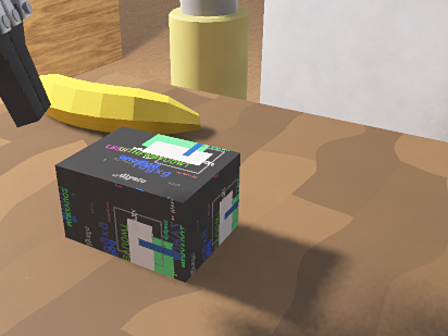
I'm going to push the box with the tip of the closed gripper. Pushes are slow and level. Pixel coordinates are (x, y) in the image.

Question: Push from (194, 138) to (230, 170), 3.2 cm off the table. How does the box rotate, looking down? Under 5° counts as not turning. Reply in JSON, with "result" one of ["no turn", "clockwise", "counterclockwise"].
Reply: {"result": "clockwise"}
